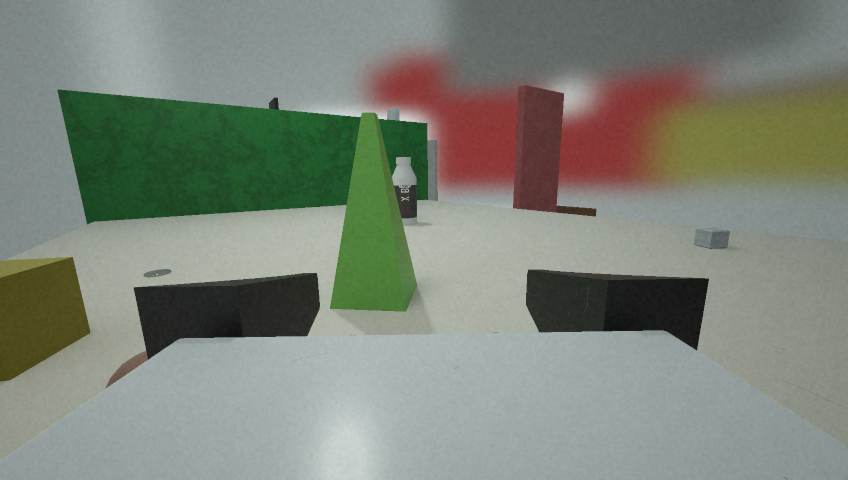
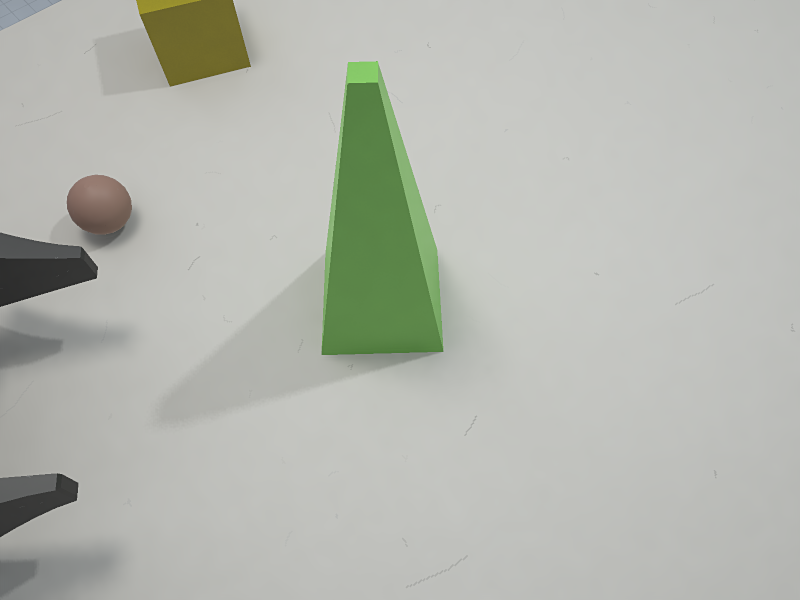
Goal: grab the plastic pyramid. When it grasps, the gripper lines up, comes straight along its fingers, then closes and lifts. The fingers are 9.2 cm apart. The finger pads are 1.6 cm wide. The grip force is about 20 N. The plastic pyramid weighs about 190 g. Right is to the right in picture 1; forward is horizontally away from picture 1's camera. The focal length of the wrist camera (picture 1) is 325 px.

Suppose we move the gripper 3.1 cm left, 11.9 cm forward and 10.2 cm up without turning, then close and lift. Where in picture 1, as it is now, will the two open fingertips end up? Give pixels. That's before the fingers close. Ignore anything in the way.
(316, 104) and (441, 102)

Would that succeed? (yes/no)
no

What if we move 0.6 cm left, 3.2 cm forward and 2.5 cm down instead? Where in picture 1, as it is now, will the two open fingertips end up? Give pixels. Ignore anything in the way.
(329, 313) and (495, 310)

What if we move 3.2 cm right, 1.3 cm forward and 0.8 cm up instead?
(393, 263) and (585, 260)

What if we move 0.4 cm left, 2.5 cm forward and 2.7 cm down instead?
(329, 321) and (501, 318)
